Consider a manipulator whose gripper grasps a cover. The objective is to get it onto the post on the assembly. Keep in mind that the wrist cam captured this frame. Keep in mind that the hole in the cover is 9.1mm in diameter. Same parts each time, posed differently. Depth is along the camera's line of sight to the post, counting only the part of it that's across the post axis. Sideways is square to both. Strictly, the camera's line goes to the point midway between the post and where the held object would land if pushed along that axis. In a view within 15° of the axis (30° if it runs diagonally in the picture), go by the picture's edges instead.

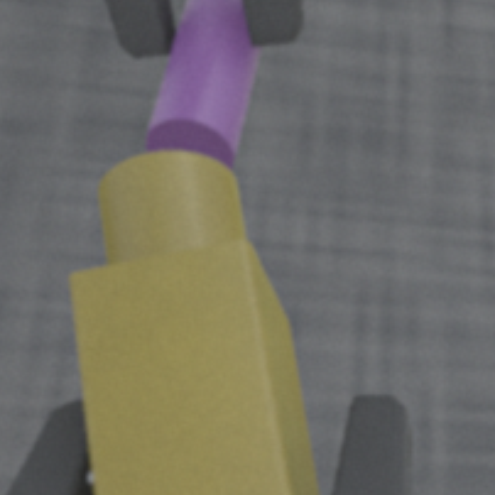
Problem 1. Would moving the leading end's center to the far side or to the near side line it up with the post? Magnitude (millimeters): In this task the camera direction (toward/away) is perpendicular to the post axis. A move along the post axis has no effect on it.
2.1 mm to the far side
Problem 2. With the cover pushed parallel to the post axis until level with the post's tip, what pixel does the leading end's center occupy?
[183, 133]

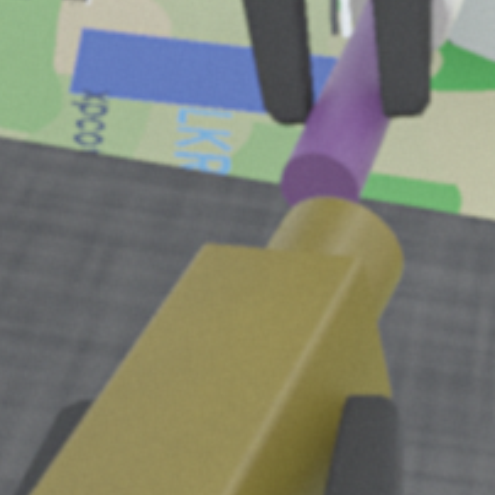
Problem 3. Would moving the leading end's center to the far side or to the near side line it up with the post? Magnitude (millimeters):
3.0 mm to the far side
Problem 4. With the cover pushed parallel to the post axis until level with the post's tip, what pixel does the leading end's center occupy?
[369, 184]

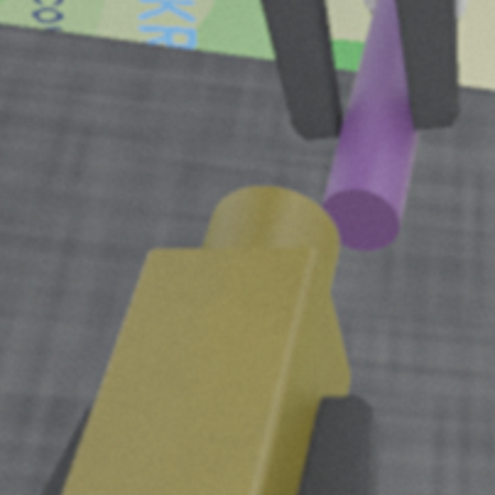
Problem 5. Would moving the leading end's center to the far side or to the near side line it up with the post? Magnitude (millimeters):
3.9 mm to the far side
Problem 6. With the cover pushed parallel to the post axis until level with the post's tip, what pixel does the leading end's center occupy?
[294, 171]

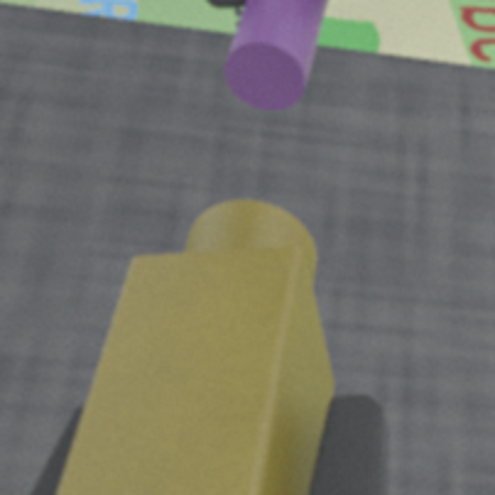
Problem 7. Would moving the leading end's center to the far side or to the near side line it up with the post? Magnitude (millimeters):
5.7 mm to the near side
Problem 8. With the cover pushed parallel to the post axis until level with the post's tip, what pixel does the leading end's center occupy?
[286, 130]

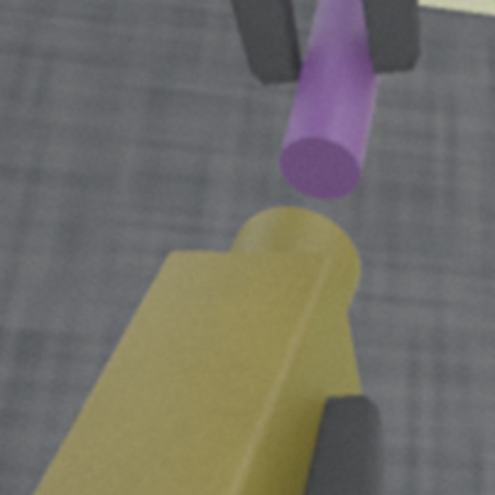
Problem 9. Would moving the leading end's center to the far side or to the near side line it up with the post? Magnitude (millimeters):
1.3 mm to the near side
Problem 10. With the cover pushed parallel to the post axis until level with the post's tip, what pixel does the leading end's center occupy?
[316, 177]

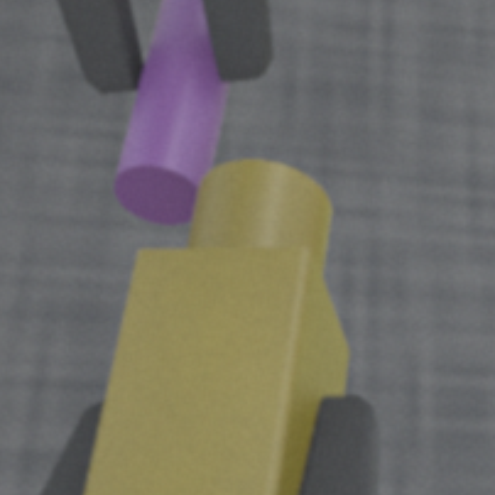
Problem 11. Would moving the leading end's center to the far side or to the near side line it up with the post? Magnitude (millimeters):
4.6 mm to the far side
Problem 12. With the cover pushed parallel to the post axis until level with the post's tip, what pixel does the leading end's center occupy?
[267, 190]

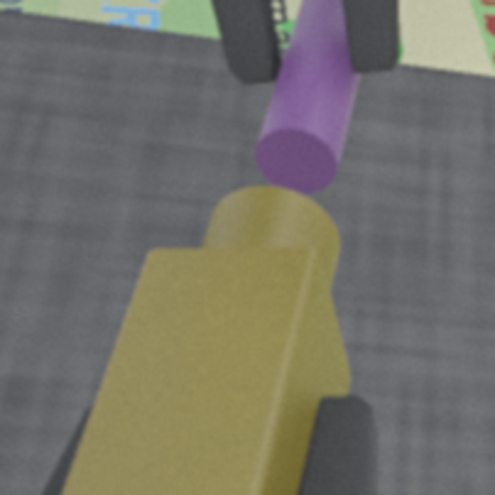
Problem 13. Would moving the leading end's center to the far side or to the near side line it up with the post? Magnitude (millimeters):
0.0 mm
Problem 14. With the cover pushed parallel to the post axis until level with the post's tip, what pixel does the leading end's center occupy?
[296, 161]

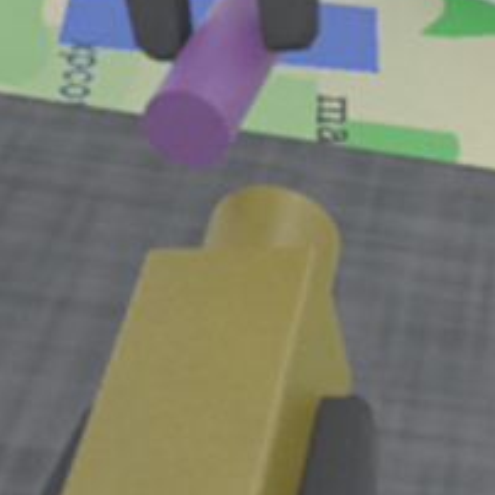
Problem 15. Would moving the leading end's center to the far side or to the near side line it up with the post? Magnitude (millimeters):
3.6 mm to the near side
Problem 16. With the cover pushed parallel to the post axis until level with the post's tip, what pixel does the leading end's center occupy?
[284, 217]
